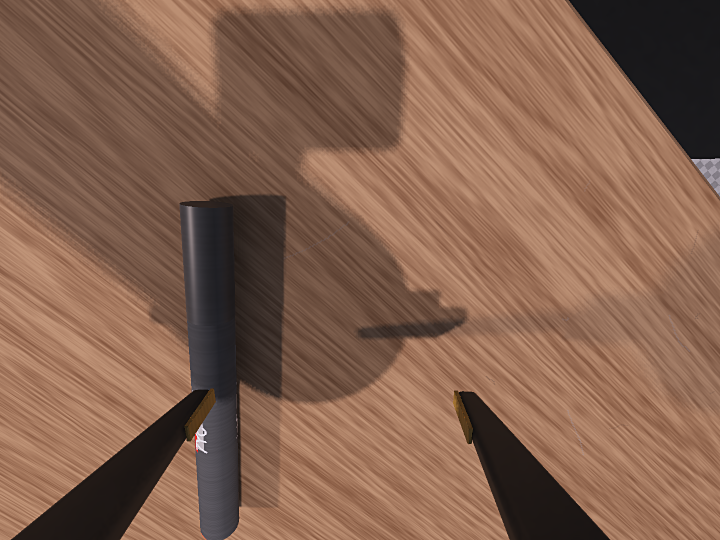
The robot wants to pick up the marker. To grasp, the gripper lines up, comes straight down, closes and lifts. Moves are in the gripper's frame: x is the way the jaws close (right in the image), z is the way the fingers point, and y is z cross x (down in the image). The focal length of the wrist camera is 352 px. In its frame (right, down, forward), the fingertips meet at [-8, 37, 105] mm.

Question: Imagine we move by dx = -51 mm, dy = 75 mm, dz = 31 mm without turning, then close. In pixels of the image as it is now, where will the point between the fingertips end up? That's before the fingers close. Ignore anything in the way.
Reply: [230, 495]

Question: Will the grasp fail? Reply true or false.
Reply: false

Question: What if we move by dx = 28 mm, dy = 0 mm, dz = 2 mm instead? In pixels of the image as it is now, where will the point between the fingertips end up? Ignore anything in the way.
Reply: [428, 392]

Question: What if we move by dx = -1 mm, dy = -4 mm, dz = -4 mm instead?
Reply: [329, 393]

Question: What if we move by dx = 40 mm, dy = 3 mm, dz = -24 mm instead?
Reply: [497, 474]
